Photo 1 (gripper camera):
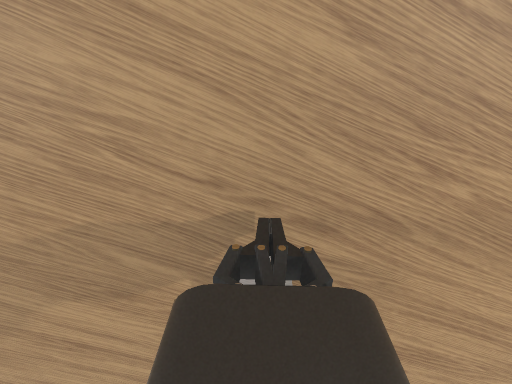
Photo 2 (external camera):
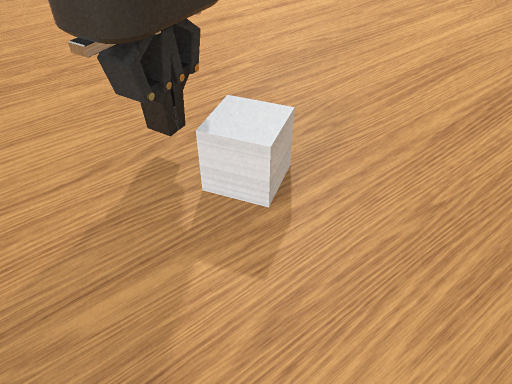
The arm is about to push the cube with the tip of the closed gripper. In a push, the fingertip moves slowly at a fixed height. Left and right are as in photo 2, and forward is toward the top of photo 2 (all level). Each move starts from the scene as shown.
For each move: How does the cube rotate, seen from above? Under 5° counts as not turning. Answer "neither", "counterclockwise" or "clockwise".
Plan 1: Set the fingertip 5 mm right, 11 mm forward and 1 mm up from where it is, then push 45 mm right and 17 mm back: clockwise
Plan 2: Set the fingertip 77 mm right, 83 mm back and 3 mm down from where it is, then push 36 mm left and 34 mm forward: clockwise
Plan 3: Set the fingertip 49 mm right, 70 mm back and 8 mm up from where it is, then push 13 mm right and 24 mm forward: counterclockwise
